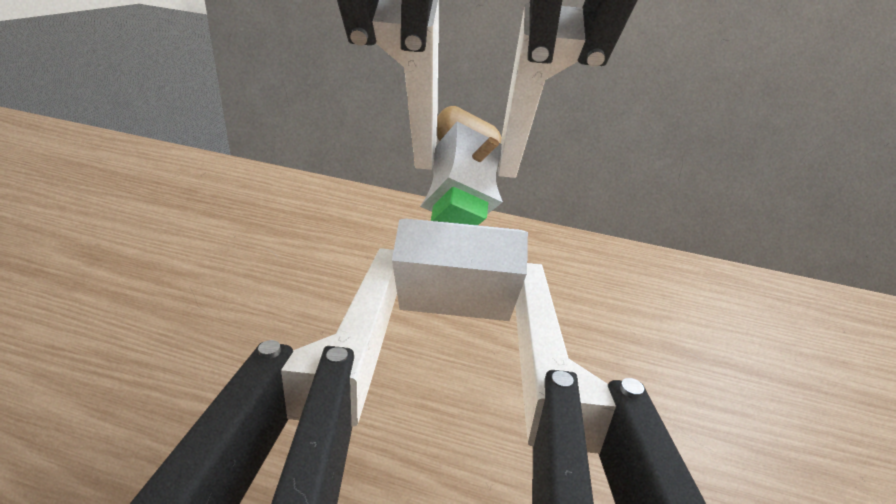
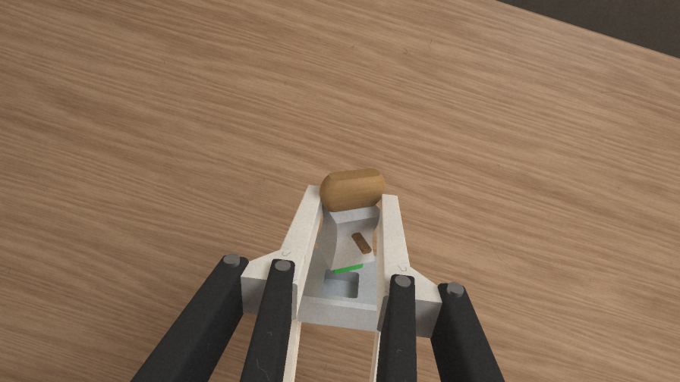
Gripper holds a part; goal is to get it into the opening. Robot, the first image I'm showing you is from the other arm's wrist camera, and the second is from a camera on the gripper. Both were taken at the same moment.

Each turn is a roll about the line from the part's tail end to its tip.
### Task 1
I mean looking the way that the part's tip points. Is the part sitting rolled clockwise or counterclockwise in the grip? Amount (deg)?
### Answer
Counterclockwise, 28 deg
